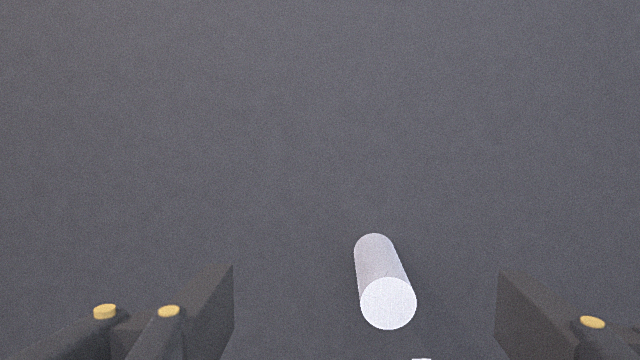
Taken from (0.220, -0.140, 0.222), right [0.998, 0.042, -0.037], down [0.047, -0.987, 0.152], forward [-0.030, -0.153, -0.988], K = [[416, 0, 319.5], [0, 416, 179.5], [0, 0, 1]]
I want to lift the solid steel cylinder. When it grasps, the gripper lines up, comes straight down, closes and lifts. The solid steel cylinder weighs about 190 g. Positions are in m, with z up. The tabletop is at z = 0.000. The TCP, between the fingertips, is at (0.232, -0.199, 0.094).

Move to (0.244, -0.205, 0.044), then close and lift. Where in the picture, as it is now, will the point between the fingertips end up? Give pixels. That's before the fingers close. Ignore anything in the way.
(382, 267)

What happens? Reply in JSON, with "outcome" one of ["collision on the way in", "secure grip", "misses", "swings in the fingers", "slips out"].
{"outcome": "secure grip"}
